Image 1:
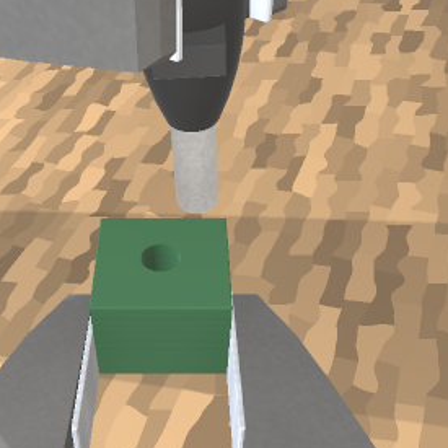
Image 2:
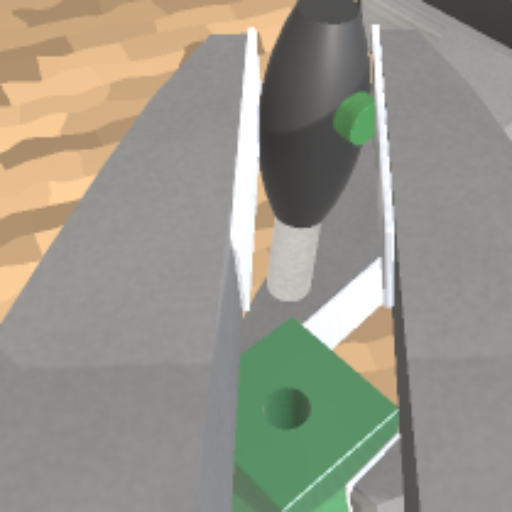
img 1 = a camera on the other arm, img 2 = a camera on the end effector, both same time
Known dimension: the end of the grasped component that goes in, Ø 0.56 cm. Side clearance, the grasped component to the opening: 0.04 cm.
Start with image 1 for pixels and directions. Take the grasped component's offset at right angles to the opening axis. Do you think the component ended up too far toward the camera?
Yes

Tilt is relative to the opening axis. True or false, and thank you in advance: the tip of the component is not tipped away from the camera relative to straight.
False

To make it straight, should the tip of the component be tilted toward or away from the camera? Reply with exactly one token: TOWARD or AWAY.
TOWARD

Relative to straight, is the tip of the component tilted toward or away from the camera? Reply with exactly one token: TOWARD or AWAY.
AWAY

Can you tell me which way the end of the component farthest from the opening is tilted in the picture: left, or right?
Left

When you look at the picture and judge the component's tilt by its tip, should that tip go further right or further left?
The tip should go further left.

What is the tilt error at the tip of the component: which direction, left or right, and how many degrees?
Right, 3°

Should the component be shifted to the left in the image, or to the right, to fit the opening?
It should be shifted to the left.
